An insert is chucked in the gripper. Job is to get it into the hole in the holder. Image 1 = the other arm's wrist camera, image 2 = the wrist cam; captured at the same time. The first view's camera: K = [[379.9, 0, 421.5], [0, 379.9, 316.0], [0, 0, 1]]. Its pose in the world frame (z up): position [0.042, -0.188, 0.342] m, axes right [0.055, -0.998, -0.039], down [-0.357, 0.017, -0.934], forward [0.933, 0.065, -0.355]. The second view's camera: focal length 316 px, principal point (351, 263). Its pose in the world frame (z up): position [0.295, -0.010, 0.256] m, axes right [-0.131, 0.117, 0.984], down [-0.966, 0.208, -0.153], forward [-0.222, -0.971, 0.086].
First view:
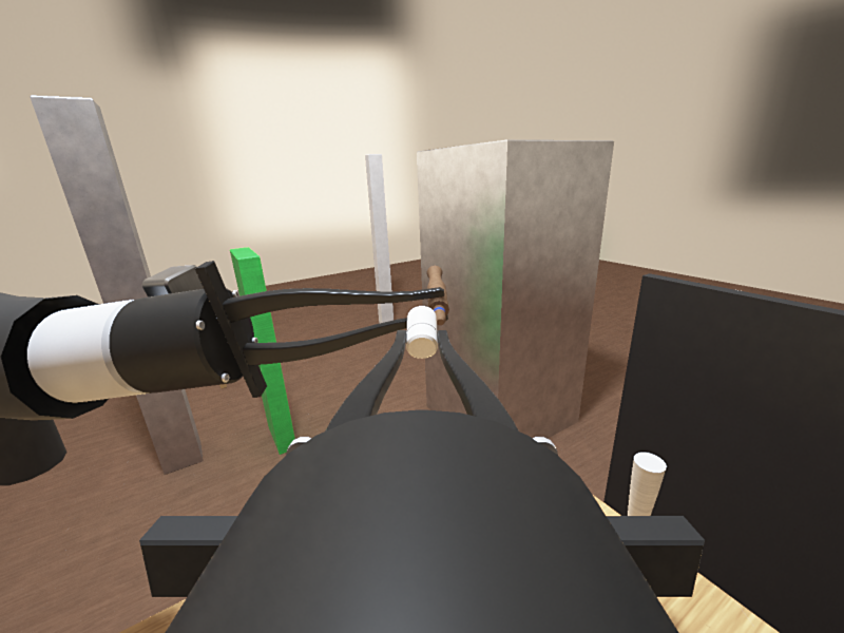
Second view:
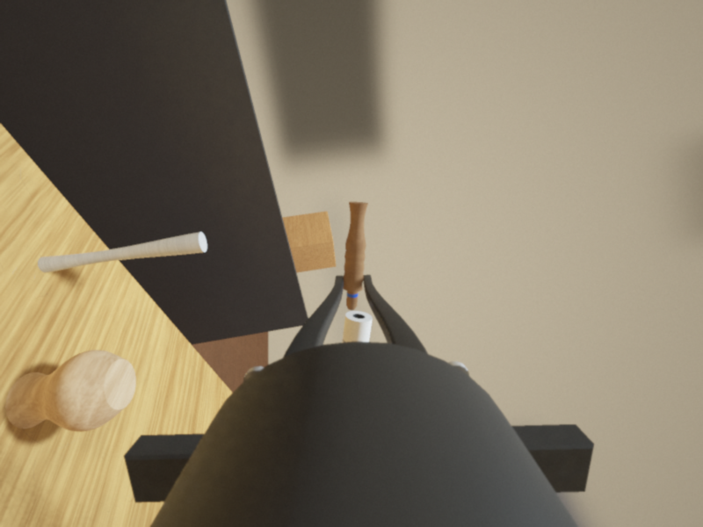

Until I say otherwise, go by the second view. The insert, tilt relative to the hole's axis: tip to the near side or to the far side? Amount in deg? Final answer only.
far side, 2°
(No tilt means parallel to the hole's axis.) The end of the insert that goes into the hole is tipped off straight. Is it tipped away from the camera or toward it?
away
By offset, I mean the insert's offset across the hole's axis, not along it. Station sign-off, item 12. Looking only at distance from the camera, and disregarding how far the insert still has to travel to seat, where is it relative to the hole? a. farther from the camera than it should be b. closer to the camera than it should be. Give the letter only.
a
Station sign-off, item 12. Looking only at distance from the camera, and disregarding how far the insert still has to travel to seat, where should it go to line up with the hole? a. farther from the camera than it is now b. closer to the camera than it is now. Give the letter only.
b
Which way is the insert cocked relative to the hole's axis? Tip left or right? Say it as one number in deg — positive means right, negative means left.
4
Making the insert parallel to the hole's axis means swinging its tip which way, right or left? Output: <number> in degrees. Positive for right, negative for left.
-4
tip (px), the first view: (440, 322)
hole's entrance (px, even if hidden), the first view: (422, 318)
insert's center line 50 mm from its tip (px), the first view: (435, 280)
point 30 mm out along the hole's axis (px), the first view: (422, 288)
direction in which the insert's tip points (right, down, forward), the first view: [0.02, 0.52, -0.85]
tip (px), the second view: (351, 308)
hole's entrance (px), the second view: (358, 316)
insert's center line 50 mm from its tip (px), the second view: (357, 223)
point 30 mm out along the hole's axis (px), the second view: (366, 264)
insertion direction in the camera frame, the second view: [-0.13, 0.96, 0.24]
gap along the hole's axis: 0.2 mm
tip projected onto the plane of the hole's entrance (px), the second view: (351, 309)
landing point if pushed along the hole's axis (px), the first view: (440, 322)
